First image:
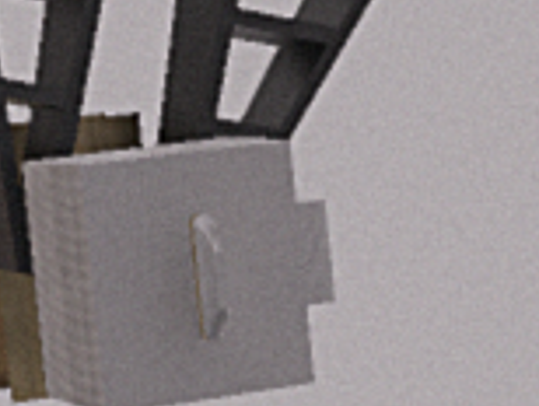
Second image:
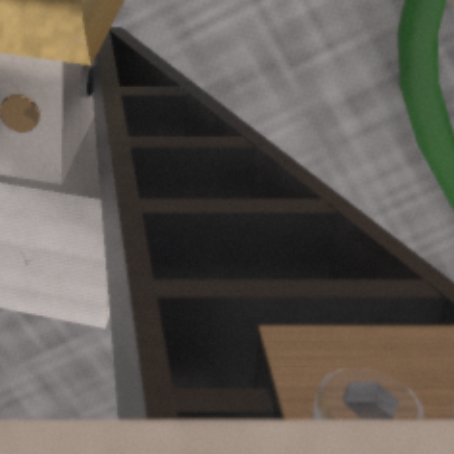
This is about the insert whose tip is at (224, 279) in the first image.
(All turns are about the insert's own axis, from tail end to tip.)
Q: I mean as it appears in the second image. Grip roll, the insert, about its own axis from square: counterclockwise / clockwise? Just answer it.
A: Clockwise
